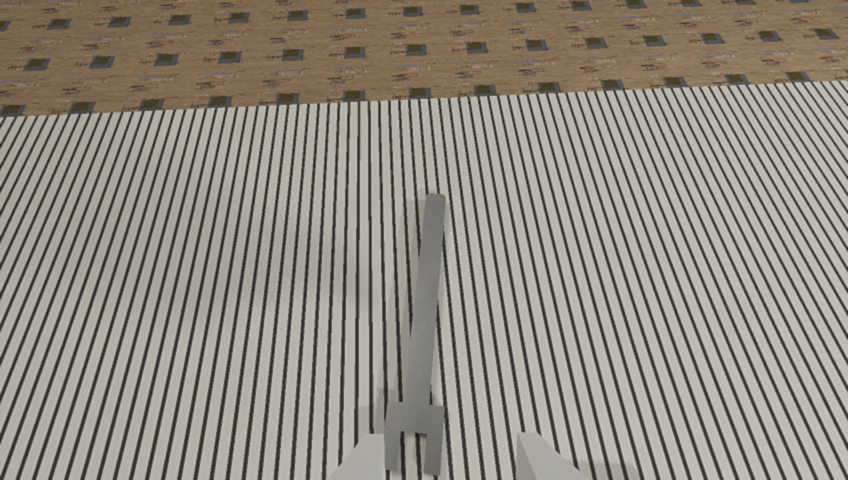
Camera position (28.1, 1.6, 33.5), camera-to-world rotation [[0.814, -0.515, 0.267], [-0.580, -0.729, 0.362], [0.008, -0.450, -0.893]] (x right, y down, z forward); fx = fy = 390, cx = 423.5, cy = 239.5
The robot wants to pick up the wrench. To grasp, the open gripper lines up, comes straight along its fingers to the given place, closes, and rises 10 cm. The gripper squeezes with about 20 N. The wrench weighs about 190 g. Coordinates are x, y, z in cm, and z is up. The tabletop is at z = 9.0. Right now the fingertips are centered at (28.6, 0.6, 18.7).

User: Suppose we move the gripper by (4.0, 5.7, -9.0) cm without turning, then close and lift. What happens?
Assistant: It's held firmly, and lifts cleanly.

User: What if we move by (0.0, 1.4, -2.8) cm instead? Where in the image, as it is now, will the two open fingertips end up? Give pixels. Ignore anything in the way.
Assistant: (372, 421) and (479, 420)

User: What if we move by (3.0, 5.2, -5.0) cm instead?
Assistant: (385, 318) and (470, 318)
